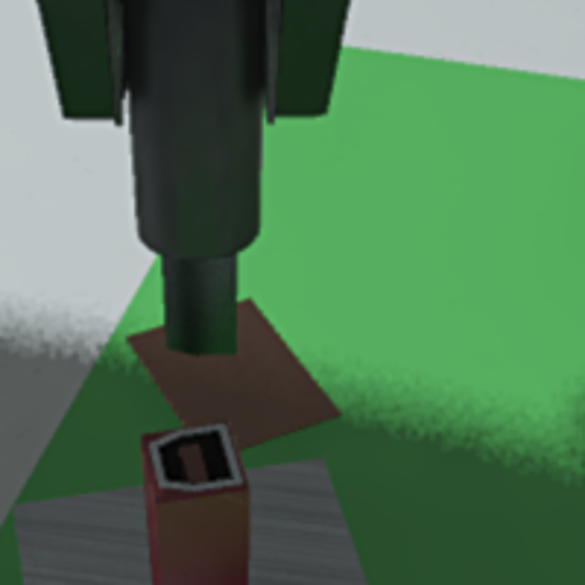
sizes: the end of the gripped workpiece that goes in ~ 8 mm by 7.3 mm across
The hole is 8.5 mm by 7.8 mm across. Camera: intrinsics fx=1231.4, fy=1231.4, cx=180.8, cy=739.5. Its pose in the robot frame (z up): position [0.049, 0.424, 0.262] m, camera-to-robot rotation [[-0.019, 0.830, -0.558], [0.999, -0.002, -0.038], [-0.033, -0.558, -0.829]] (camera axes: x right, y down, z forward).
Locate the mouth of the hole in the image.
[193, 459]
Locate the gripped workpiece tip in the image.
[201, 332]
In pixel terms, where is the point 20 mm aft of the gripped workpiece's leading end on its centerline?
[196, 147]
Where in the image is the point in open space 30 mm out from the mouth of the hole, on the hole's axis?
[186, 227]
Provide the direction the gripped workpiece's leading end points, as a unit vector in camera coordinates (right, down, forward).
[0.03, 0.56, 0.83]
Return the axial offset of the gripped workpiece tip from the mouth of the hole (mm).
19.1 mm
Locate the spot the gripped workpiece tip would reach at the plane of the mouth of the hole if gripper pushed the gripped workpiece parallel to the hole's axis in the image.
[204, 469]
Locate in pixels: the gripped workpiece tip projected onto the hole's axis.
[189, 321]
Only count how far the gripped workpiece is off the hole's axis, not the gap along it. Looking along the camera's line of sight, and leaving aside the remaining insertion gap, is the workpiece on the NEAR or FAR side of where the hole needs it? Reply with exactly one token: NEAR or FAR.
NEAR
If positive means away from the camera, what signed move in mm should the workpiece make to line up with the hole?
+1.7 mm
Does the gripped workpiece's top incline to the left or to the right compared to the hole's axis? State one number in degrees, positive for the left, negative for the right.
0
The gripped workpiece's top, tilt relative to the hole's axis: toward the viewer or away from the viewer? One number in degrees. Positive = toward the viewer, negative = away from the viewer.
0
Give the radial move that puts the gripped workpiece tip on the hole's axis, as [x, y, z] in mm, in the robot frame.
[-1.7, -1.2, 0.0]
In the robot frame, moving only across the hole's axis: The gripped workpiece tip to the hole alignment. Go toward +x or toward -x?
-x
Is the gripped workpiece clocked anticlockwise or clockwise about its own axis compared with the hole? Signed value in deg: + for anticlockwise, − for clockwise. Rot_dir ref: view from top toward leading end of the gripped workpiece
-10
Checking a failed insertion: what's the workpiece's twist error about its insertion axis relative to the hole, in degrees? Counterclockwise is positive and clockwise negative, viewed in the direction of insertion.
-10°
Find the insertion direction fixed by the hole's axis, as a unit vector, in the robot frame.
[0.00, 0.00, -1.00]
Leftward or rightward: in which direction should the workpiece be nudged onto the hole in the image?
Leftward
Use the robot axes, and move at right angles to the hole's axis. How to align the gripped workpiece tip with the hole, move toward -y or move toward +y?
-y
